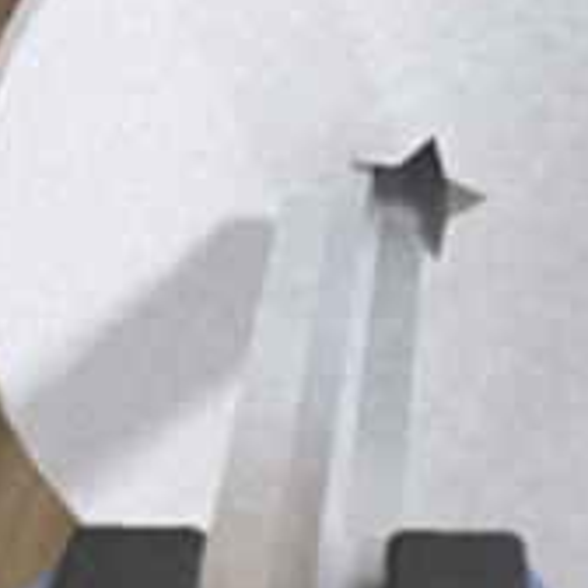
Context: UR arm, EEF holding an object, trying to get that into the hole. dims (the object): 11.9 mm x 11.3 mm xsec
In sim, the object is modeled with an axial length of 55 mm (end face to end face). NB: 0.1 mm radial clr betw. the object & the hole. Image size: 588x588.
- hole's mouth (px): (412, 199)
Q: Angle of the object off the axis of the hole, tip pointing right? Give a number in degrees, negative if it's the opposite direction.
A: 2
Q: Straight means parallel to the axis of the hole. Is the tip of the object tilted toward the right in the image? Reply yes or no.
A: yes
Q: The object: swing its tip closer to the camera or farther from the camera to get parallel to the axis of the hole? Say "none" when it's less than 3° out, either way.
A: none
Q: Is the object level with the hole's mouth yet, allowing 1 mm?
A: no
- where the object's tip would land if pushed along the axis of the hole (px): (349, 203)
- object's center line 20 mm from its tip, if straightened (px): (332, 381)
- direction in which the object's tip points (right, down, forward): [0.03, -0.43, 0.90]
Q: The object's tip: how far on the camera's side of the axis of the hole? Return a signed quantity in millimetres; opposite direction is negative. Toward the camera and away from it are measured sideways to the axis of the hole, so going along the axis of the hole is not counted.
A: -0.8
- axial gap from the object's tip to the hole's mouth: 4.0 mm
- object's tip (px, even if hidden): (347, 230)
